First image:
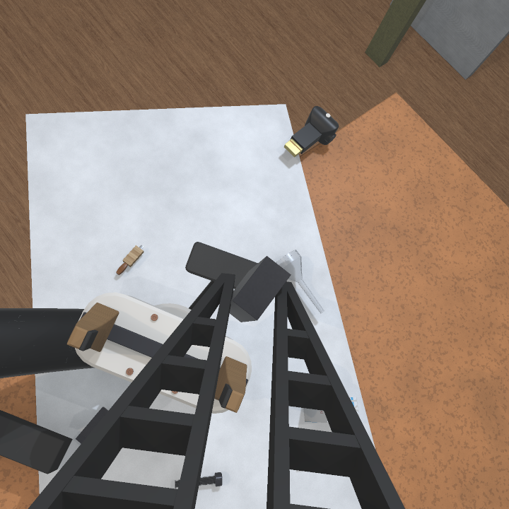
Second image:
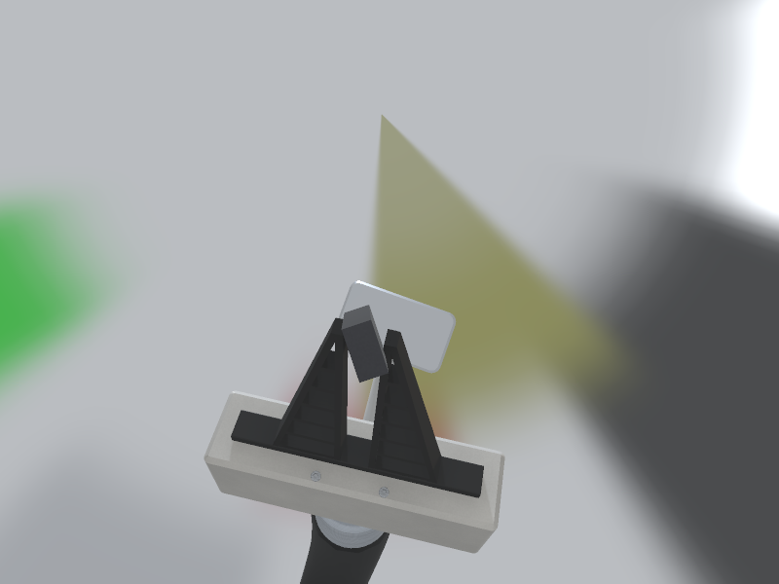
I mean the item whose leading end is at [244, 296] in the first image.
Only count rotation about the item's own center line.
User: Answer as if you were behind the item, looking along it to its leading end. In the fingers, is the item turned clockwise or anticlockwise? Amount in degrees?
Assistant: 30° clockwise
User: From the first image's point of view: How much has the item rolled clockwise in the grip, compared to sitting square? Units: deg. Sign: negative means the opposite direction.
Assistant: 30
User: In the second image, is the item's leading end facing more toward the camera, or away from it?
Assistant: toward
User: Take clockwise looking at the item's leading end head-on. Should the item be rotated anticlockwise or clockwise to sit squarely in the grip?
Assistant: clockwise
